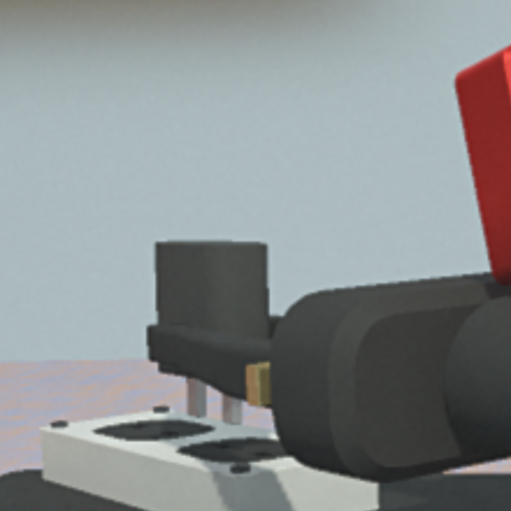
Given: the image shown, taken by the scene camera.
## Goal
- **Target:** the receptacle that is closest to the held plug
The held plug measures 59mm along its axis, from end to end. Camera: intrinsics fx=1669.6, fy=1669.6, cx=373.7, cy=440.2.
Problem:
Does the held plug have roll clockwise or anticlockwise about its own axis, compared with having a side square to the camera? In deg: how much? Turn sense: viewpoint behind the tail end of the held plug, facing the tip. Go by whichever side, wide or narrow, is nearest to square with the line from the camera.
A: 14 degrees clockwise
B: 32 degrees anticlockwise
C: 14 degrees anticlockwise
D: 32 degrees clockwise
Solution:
B

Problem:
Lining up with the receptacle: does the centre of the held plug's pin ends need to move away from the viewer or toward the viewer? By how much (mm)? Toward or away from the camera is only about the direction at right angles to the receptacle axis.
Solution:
Unclear from this view: somewhere between 15.0 mm toward and 3.0 mm away. A closer look or another angle would help.

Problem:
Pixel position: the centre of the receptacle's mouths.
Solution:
(242, 449)

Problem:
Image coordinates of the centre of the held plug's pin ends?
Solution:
(214, 419)

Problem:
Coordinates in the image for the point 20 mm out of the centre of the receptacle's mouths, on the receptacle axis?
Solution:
(239, 390)

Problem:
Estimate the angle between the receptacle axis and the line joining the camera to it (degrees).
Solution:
80

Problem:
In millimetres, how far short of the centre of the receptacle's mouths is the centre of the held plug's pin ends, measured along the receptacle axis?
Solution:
10.4 mm

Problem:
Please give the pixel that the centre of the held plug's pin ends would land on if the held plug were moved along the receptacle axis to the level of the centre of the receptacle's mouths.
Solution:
(216, 450)
